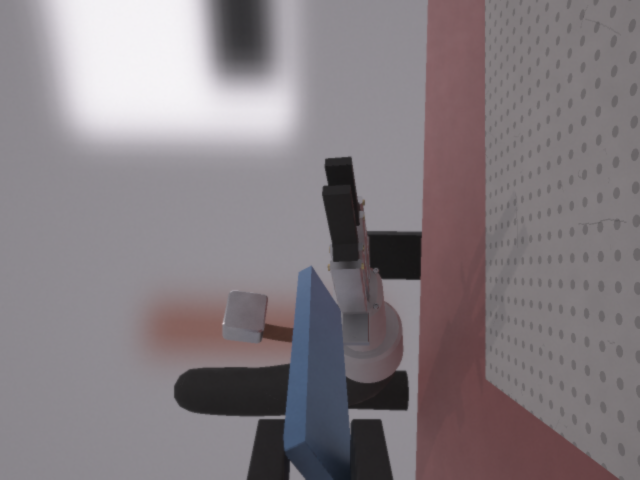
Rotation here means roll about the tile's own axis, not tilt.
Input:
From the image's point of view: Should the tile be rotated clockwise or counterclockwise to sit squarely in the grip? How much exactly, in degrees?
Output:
30° clockwise

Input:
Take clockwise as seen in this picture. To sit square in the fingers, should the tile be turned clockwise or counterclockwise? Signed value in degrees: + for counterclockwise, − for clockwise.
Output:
-30
